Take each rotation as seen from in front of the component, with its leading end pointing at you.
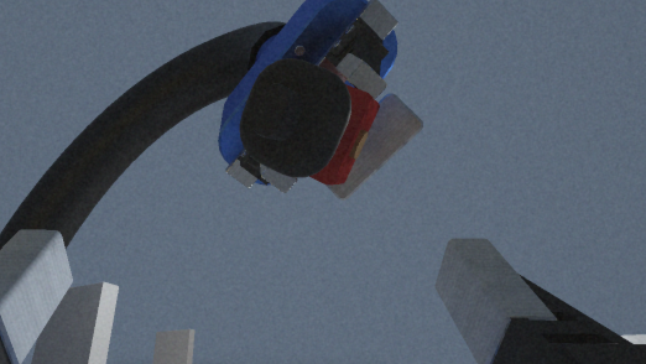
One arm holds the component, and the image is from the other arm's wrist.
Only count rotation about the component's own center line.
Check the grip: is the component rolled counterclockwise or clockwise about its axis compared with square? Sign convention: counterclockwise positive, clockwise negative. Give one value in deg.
20.4

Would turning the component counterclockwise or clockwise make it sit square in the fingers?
Clockwise
